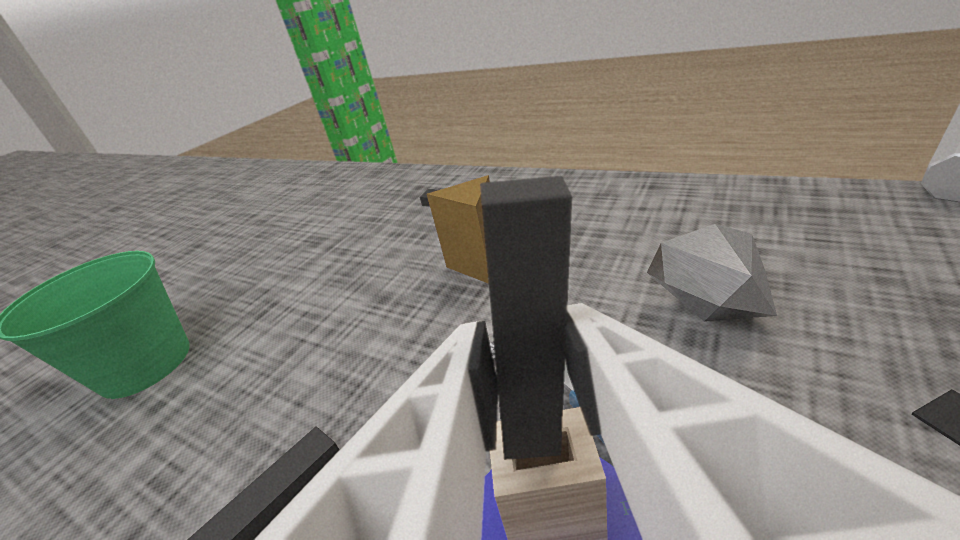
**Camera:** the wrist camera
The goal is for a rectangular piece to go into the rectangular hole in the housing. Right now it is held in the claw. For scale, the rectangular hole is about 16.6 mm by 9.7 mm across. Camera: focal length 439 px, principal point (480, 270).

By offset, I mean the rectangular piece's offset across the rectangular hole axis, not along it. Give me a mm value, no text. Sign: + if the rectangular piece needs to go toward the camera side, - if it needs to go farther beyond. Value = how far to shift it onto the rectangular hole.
0.8

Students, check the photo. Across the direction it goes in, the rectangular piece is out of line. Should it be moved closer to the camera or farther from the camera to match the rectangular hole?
Closer

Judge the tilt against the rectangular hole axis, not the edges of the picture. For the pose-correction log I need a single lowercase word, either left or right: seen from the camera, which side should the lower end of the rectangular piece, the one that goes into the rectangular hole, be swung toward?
right

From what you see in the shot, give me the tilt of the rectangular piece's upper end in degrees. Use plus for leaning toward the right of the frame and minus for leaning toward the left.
6°

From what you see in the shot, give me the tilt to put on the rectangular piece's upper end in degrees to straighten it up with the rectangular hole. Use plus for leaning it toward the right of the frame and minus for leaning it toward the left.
-6°

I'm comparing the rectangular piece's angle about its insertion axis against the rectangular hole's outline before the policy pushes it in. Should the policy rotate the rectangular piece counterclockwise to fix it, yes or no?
Yes.

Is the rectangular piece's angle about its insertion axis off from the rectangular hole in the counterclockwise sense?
No.

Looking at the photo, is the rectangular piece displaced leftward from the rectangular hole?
Yes

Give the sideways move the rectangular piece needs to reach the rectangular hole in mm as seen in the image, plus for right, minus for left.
+3.0 mm

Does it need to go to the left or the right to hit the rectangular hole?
right
